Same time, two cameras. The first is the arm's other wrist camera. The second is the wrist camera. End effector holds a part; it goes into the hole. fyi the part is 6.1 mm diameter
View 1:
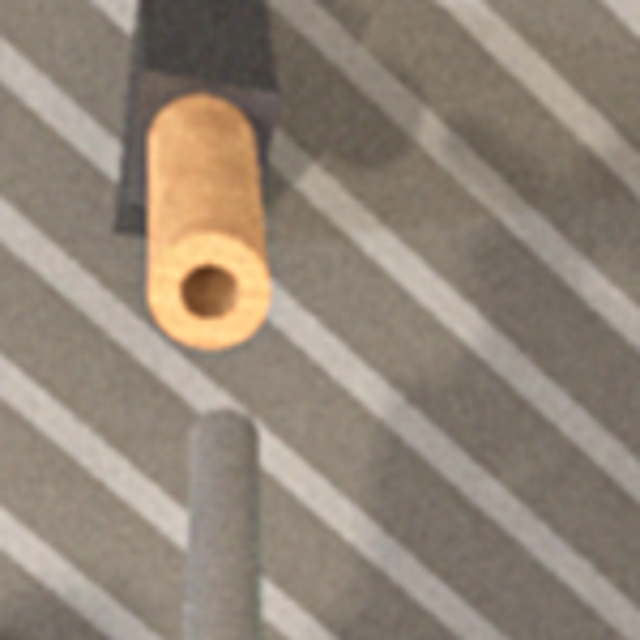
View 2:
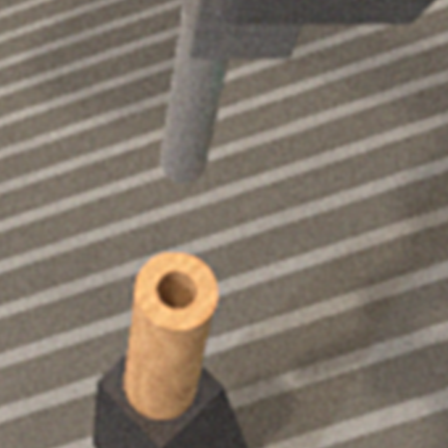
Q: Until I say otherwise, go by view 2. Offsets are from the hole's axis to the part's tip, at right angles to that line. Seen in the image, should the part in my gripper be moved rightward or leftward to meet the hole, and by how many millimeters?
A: Rightward, 2.0 mm

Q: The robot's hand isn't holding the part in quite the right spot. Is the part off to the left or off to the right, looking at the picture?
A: It's off to the left.

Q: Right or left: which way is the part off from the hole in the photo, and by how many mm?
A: Left, 2.0 mm

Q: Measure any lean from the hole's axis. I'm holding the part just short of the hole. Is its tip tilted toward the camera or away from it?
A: Away from the camera.

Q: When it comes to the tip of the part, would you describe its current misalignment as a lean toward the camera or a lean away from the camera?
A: Away

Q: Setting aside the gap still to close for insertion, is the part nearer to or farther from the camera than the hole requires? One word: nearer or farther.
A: farther

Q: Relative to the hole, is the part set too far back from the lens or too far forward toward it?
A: Too far back from the lens, 1.7 mm.
